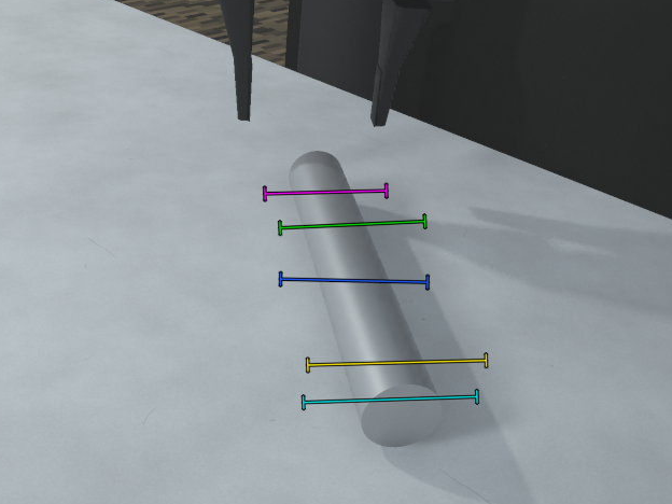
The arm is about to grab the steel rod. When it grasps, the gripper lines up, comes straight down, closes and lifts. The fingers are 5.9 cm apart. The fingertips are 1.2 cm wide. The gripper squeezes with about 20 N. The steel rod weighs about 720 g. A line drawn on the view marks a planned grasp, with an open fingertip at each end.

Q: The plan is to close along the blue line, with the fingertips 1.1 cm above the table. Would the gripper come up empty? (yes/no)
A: no
